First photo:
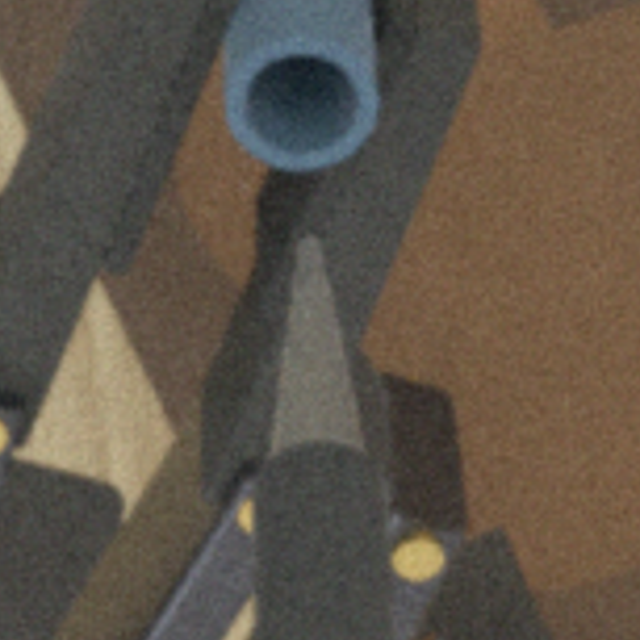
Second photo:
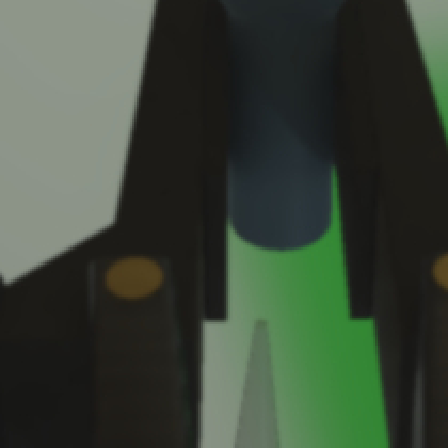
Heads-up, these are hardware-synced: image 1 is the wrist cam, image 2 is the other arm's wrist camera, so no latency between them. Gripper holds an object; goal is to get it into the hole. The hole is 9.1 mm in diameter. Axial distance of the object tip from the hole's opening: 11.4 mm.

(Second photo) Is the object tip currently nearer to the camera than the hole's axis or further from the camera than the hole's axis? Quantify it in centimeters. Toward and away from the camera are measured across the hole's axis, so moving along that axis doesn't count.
Nearer, 0.50 cm

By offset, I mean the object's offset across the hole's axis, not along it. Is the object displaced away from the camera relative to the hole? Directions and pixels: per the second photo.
No

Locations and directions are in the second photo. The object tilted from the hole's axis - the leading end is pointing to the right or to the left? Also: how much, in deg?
Right, 1°

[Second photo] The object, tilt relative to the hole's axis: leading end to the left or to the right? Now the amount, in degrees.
Right, 1°
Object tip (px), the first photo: (309, 244)
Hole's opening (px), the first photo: (301, 104)
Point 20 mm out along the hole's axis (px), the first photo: (307, 248)
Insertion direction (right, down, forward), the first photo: [-0.03, -0.66, 0.75]
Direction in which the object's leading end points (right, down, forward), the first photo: [-0.03, -0.71, 0.70]
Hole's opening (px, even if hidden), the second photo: (280, 216)
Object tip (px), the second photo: (261, 323)
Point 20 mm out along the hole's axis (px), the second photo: (279, 348)
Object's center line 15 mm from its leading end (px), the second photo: (257, 426)
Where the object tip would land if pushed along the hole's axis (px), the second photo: (261, 245)
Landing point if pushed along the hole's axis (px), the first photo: (306, 163)

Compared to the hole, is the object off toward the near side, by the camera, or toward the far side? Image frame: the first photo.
Toward the far side, 5.5 mm.

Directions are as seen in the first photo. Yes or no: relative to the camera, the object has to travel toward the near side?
Yes
